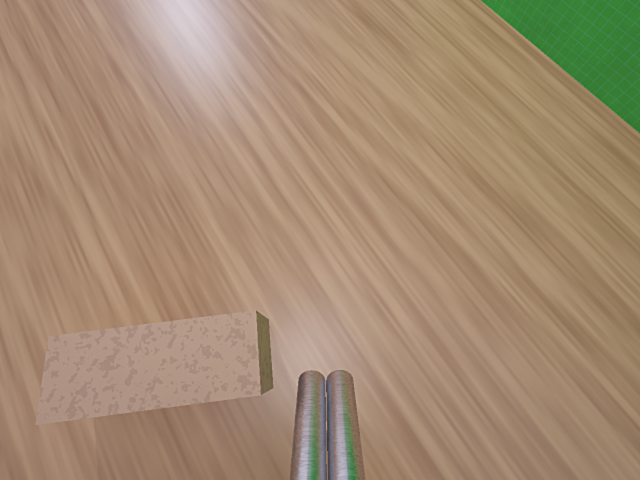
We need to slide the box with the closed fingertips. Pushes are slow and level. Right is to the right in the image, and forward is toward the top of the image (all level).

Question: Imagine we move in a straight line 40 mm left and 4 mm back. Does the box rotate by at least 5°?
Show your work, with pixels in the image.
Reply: The push goes from [325, 382] to [213, 395].
In the image, it goes mostly left.
The center of mass is at [169, 364]. Projected to the push's height, it's at [159, 364].
The push's line passes below the center of mass.
Pushing left, below the center of mass, turns it clockwise.
Answer: Yes

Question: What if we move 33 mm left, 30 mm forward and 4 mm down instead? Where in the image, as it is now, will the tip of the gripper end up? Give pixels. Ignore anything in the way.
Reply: [244, 300]

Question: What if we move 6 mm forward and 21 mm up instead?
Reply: [325, 367]

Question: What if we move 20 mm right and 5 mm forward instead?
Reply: [381, 368]
